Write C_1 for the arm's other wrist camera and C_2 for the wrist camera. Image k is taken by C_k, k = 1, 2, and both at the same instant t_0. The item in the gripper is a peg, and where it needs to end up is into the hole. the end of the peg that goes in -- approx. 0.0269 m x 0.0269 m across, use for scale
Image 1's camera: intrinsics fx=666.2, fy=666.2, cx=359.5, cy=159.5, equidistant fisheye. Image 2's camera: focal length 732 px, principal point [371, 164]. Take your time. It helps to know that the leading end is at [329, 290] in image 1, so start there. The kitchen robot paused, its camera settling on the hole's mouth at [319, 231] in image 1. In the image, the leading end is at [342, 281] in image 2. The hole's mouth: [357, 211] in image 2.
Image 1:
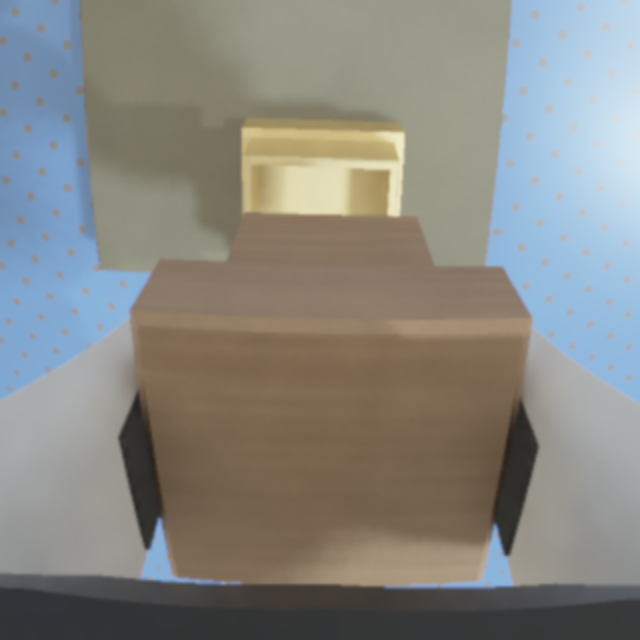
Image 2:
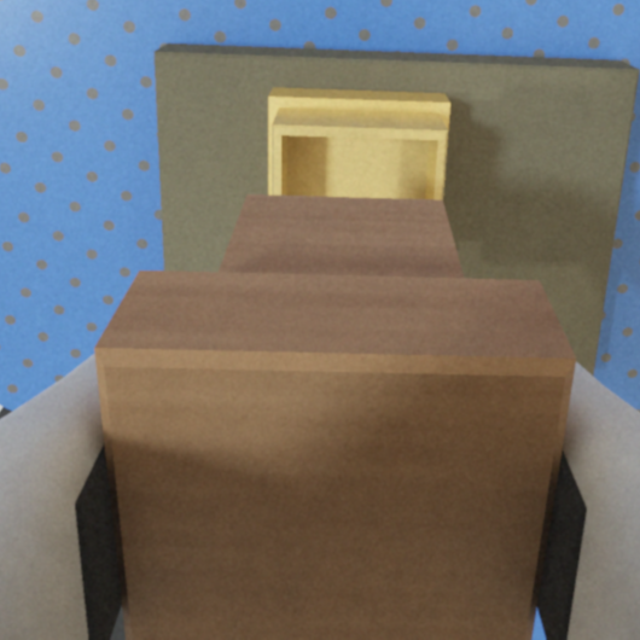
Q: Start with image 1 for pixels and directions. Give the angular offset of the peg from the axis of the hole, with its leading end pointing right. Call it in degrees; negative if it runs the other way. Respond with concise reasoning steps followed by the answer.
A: Leading end at [329, 290]
30 mm back along its center line: [328, 395]
If it were straight, that would be at [326, 404]
The difference has a component of 2.0 px right
At about 8.12 px/mm, that's 2.0 / 8.12 = 0.2 mm
Its tail end leans asin(0.2 / 30) = 0° that way
So: 0
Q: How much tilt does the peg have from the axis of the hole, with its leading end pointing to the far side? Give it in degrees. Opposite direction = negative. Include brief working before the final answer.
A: If it were straight, the peg would be seen about 29° from end-on
It's seen about 26° from end-on
Its tail end leans 29 - 26 = 3° to the near side, so its leading end points to the far side
So: 3
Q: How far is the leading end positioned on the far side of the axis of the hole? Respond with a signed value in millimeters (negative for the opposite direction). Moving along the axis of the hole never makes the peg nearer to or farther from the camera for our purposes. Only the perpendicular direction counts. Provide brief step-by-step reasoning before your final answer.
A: Image 1: leading end at [329, 290], hole at [319, 231]
Image 2: leading end at [342, 281], hole at [357, 211]
Let g be the gap along the axis, d the offset away from image 1's camera, and s the offset to the right in image 1
s ≈ 2.3 mm
In image 1 it looks 9.5 mm out along the axis: 0.4 g + 0.92 d - 0.02 s = 9.5
In image 2 it looks 10.1 mm out along the axis: 0.36 g - 0.93 d - 0.08 s = 10.1
Solving: g = 26.1 mm, d = -1.0 mm
So: -1.0
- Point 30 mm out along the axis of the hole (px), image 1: [314, 306]
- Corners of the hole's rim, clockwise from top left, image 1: [250, 164], [390, 169], [383, 292], [253, 288]
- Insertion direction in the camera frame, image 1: [-0.03, -0.30, 0.95]
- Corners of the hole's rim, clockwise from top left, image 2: [281, 135], [438, 140], [428, 281], [280, 278]
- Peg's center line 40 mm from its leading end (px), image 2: [334, 493]
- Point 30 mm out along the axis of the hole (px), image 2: [359, 288]
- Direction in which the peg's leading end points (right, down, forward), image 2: [-0.02, -0.34, 0.94]
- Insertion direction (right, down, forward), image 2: [-0.03, -0.30, 0.95]
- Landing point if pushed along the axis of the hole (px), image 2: [344, 215]
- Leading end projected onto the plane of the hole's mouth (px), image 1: [331, 227]
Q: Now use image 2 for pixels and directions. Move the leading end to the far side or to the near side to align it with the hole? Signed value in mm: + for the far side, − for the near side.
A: -0.8
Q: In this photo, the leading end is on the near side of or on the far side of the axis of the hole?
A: Far side
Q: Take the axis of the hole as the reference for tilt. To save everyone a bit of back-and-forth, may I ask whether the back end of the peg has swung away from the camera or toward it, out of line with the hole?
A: Away
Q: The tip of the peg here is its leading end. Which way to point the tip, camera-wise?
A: Away from the camera.
